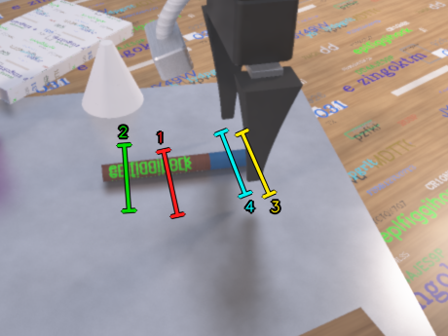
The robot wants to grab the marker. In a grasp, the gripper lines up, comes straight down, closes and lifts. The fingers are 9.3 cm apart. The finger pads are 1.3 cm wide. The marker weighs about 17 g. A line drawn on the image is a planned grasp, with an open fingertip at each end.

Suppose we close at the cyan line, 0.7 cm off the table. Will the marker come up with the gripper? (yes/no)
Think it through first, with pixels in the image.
Open fingertips: (221, 132) and (245, 194)
Way in: clear.
The fingers overlap it by 1.0 cm from their tips.
Width at the pads: 1.5 cm
Once gripped, the pads press on it head-on.
Weight: about 17 g
Center of mass: (177, 164), 5.2 cm horizontally from the middle of where it's gripped
The pads can hold that.
Answer: yes
